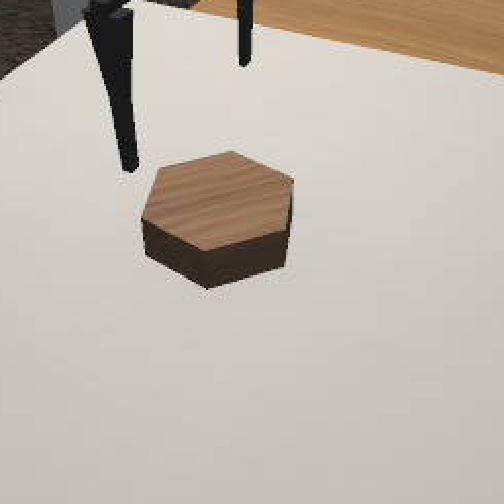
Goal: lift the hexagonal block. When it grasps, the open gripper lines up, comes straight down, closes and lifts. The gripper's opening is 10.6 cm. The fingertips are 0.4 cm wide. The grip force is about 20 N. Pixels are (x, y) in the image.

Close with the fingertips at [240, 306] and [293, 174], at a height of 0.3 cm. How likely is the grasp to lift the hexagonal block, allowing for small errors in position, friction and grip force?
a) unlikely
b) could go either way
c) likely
b
